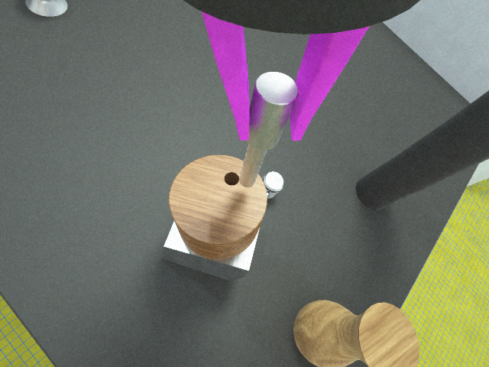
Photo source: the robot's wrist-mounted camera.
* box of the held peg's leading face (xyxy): [240, 175, 252, 186]
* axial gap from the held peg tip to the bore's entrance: 15 mm
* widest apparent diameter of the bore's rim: 15 px
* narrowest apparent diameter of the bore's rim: 13 px
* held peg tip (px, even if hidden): [246, 181]
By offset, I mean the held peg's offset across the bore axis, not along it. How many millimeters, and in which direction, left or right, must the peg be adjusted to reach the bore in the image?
11 mm, left
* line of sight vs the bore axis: 29°
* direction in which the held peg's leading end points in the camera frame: [-0.14, 0.46, 0.88]
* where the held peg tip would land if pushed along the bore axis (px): [245, 190]
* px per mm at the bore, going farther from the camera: 1.1
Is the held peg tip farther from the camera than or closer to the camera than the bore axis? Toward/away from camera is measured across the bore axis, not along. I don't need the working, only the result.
closer
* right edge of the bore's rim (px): [239, 179]
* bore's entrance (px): [231, 178]
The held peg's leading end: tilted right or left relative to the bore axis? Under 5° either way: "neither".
neither
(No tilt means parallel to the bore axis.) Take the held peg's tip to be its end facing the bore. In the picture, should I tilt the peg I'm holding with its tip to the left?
No
